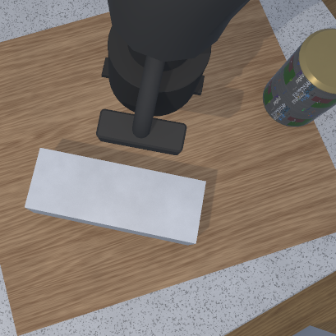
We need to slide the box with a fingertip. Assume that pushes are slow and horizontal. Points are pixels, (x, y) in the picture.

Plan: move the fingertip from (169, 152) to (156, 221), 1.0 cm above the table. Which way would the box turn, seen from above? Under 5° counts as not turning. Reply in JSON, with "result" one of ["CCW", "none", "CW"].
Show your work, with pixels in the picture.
In the picture, it goes mostly down.
The center of mass is at (115, 197).
The push's line passes right of the center of mass.
Pushing down, right of the center of mass, turns it clockwise.
Answer: {"result": "CW"}
